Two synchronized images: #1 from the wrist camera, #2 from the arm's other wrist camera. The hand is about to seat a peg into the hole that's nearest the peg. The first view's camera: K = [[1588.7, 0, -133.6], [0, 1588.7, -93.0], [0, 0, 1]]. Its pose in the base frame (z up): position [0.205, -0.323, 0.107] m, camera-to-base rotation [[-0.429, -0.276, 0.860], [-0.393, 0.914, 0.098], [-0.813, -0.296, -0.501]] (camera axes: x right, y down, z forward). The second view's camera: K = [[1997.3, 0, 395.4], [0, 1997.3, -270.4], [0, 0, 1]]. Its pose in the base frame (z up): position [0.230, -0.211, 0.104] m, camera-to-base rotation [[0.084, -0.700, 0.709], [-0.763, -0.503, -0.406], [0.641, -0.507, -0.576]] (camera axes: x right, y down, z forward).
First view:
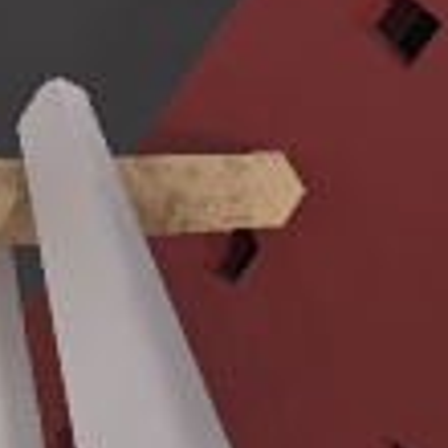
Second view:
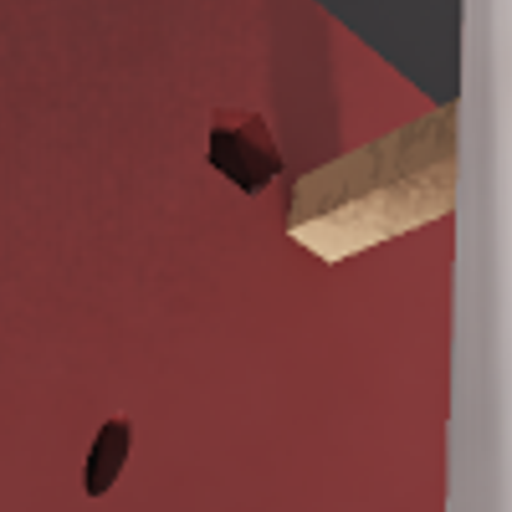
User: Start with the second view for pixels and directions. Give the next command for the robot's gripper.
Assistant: Swing the peg's back end 2° toward the top of the picture and 15° away from the viewer, pivoting on its leading end. Shift the peg 8 mm toward the top of the picture and 3 mm toward the viewer. Then guide it straight in.
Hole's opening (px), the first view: (229, 245)
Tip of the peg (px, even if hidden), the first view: (274, 188)
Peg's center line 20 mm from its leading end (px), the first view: (156, 193)
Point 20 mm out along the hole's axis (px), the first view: (91, 208)
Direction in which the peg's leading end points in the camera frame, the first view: [0.74, 0.09, 0.66]
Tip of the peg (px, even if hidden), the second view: (322, 217)
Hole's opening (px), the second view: (244, 149)
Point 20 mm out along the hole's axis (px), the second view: (394, 52)
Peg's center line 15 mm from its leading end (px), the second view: (408, 177)
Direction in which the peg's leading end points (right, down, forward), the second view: [-0.49, 0.40, 0.78]
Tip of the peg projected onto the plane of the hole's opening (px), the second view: (314, 221)
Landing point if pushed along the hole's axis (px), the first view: (281, 190)

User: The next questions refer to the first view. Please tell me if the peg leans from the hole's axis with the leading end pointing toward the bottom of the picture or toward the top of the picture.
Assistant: Up

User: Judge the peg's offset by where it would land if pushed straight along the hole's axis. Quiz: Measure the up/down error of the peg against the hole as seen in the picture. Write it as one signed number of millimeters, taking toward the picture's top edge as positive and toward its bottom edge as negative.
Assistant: +7 mm

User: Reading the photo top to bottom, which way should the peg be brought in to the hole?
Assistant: Toward the bottom
